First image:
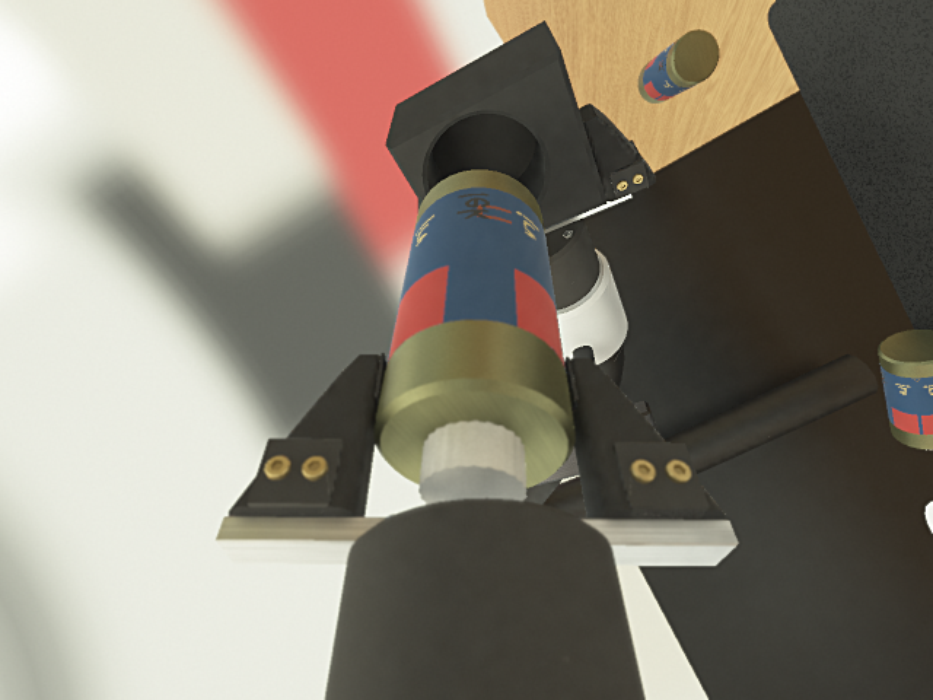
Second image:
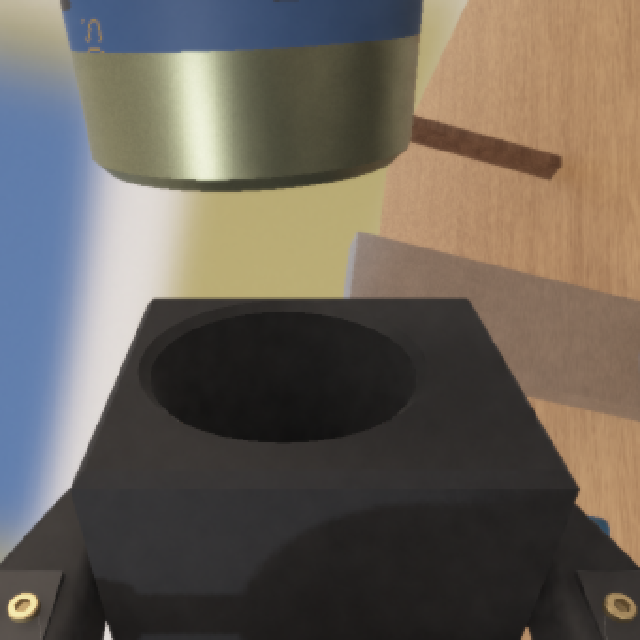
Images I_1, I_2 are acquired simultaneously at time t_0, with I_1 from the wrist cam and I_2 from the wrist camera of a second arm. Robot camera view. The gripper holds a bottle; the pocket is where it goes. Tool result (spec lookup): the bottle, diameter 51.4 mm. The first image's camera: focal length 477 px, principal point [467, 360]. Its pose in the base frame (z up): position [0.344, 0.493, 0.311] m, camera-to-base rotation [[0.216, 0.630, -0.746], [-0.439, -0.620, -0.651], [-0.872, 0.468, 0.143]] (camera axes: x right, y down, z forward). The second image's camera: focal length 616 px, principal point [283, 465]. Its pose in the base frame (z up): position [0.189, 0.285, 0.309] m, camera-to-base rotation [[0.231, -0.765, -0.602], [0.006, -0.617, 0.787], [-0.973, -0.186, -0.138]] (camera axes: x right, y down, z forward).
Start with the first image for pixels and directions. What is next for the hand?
Tilt the bottle's rear end 2° to the right, pivoting on its leading end. Shift the bottle 0.0043 m to the right and 0.0029 m nearer to the camera. Then guide it straight in.
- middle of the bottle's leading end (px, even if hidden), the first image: [479, 228]
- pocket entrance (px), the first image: [486, 178]
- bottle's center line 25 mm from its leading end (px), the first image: [478, 264]
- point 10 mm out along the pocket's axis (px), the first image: [487, 188]
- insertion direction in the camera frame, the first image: [-0.01, -0.72, 0.69]
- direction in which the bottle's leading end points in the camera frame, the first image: [0.03, -0.72, 0.69]
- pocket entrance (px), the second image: [283, 358]
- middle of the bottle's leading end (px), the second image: [252, 155]
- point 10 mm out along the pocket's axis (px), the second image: [283, 313]
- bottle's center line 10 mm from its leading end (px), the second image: [248, 85]
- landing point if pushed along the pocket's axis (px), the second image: [258, 361]
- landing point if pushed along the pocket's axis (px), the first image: [477, 185]
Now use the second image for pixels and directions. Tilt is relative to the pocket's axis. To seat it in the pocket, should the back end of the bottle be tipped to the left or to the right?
right
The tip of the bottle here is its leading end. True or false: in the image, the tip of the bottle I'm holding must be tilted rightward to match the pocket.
False
